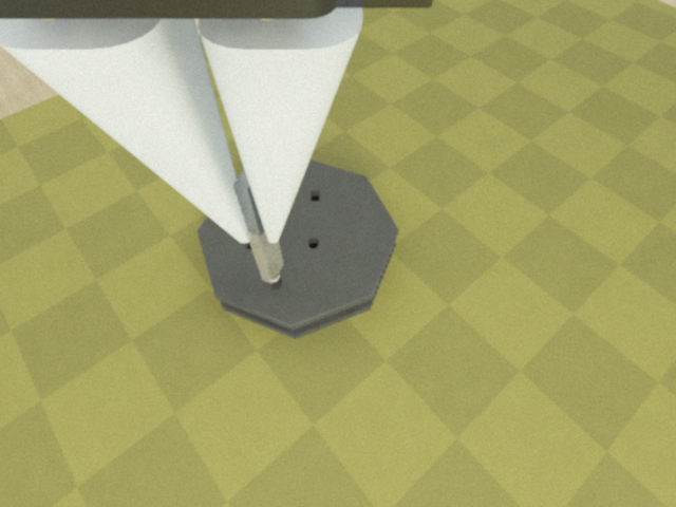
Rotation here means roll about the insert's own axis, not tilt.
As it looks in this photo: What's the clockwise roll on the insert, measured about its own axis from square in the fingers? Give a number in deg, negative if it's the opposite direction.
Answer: 24
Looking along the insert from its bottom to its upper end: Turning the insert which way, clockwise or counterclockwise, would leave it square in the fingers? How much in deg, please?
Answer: clockwise, 24 degrees
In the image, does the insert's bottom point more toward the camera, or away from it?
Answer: away
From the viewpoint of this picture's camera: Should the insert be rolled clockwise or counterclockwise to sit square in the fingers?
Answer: counterclockwise
